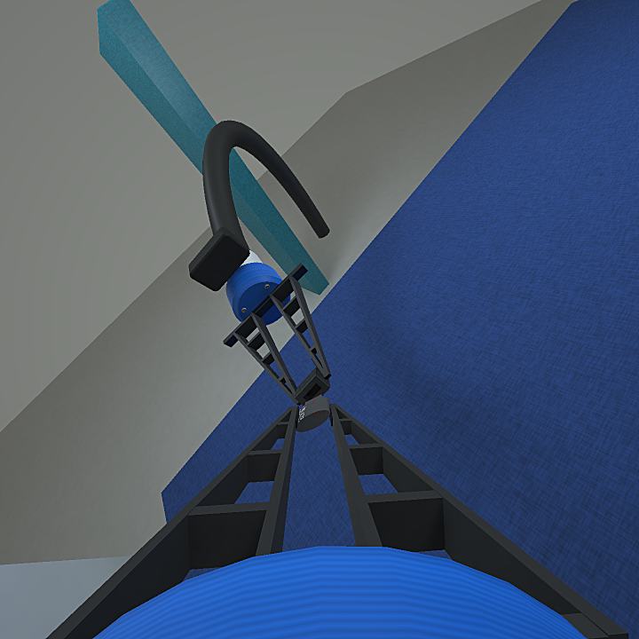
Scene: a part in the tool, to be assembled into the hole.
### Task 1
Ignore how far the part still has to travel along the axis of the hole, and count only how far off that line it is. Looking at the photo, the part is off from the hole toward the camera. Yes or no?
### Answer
No

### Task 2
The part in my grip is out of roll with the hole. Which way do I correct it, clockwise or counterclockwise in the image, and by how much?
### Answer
Counterclockwise, by 20°.

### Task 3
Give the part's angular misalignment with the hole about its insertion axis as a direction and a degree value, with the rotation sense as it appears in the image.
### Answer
clockwise 20 deg

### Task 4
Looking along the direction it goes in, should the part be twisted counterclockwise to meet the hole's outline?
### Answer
Yes.

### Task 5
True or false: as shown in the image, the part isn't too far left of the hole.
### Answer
True

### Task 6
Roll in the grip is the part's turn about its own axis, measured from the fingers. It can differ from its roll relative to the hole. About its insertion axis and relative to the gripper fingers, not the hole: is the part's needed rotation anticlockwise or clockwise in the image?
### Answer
clockwise

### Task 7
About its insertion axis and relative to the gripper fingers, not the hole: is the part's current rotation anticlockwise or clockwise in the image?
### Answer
anticlockwise
